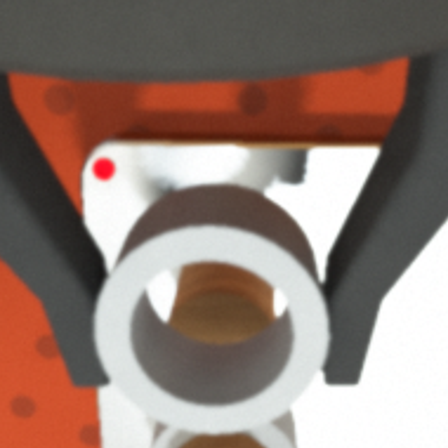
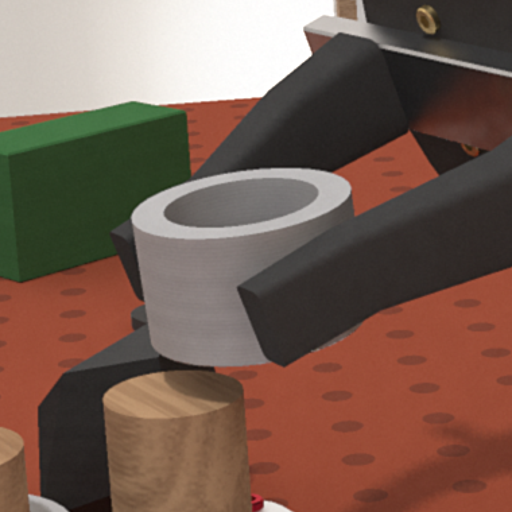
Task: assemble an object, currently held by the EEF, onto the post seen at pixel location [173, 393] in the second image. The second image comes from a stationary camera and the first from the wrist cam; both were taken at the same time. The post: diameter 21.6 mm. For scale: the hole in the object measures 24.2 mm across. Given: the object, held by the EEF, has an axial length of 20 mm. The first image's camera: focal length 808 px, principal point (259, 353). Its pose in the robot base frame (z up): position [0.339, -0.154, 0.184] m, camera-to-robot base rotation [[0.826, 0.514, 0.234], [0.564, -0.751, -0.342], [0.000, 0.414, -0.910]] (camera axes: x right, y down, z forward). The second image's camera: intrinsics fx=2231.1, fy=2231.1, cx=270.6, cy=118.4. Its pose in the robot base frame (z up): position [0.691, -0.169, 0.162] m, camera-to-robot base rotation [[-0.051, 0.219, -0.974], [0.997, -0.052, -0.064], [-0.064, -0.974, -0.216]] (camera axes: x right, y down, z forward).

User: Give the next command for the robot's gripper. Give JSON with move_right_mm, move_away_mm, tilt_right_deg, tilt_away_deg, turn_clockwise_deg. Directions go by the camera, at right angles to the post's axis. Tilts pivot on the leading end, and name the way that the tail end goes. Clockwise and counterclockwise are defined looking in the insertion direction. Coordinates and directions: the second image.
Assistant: {"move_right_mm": -14.0, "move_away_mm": -7.2, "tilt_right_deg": 4, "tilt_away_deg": 2, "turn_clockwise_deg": 0}
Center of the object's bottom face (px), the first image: (218, 280)
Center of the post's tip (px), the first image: (220, 347)
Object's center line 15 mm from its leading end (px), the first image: (213, 320)
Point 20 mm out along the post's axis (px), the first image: (214, 398)
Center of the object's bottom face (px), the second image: (258, 325)
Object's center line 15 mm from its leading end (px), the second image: (245, 234)
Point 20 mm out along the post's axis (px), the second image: (163, 268)
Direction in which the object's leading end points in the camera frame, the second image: [0.13, 0.96, 0.25]
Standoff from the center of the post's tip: 8 mm
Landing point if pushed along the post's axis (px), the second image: (262, 371)
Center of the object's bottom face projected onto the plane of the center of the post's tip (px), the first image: (220, 266)
